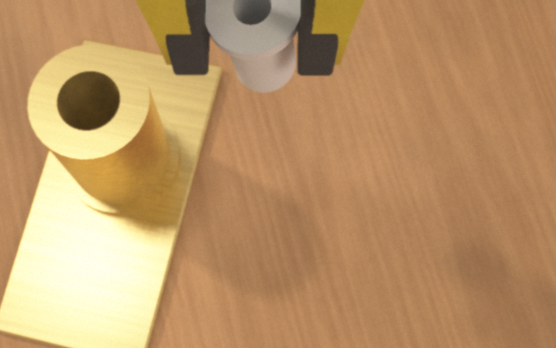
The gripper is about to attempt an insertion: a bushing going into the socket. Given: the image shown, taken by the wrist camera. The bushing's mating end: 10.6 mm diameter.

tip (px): [265, 62]
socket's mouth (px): [88, 100]
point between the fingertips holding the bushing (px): [253, 45]
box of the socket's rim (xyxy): [56, 71, 120, 130]
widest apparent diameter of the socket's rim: 65 px
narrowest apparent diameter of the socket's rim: 59 px
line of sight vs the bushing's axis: 24.0°
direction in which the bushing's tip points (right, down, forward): [0.16, 0.08, 0.98]
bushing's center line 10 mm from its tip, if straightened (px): [265, 29]
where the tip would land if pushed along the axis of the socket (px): [265, 90]
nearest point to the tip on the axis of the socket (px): [73, 74]

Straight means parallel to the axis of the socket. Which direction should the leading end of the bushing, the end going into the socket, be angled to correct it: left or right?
left

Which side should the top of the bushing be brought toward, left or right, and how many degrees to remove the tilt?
Right, 7.1°

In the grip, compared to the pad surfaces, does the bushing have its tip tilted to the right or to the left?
right

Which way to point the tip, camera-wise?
Toward the camera.

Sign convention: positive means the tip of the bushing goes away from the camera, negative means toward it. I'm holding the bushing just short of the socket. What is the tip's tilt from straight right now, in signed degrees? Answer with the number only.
4.3

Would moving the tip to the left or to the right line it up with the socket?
left

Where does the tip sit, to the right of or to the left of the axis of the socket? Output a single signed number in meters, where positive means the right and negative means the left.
0.033
